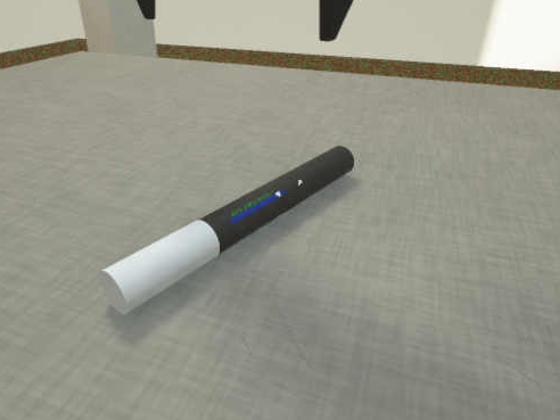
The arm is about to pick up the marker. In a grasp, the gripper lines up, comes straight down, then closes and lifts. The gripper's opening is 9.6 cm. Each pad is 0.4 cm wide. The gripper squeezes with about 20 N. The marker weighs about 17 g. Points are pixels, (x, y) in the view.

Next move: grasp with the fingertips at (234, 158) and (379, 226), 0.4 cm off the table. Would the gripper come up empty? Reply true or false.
false
